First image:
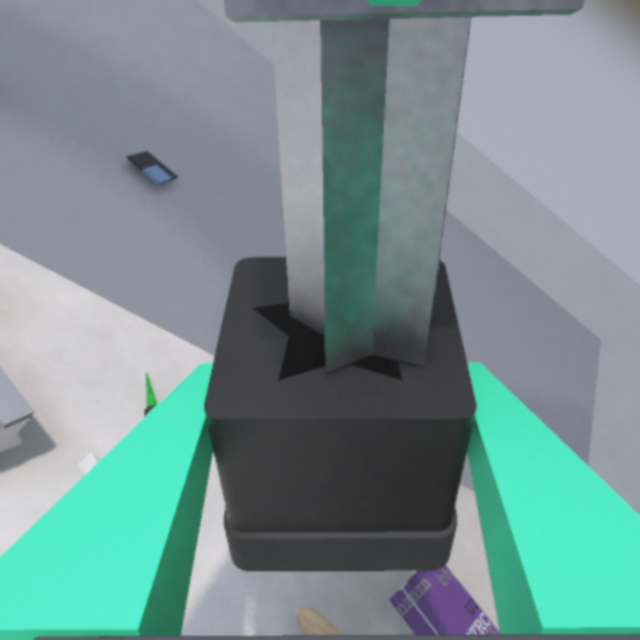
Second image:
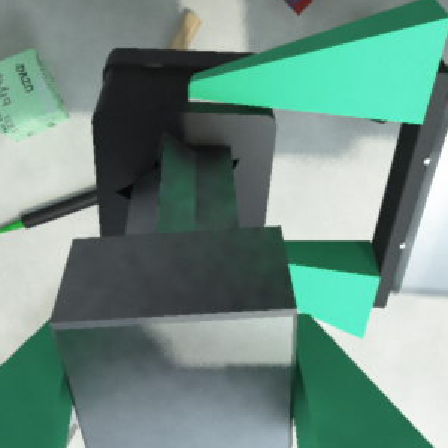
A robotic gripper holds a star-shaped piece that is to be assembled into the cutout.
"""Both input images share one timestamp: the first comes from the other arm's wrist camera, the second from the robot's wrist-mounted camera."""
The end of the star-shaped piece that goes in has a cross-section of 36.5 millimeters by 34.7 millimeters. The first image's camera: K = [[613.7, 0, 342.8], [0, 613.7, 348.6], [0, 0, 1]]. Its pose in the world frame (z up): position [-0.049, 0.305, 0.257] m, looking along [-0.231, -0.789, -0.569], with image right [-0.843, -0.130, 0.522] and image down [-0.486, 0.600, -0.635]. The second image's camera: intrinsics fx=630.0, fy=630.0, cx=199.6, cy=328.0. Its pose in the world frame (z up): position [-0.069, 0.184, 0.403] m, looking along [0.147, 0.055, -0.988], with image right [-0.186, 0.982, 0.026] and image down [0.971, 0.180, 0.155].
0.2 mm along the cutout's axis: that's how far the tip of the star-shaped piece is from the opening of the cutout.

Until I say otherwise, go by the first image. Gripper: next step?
Turn the star-shaped piece 6° clockwise, as seen from its rear end. Move the star-shaped piece 6.3 mm left. Then slide it straight in.
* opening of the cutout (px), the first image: (340, 325)
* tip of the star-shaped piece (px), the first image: (365, 329)
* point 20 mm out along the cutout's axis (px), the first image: (340, 257)
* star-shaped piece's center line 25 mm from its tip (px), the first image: (369, 241)
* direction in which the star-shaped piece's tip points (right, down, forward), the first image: [-0.01, 0.74, 0.67]
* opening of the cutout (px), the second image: (182, 194)
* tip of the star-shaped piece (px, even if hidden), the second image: (187, 178)
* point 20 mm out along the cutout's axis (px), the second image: (181, 223)
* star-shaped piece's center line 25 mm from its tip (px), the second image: (187, 214)
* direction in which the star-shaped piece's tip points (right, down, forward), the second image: [0.00, -0.64, 0.77]
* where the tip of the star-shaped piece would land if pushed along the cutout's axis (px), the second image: (187, 178)
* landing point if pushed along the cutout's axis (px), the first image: (365, 330)
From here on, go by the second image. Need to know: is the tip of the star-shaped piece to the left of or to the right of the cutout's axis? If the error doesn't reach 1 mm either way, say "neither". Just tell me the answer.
right
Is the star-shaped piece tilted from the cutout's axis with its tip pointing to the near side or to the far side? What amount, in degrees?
0°
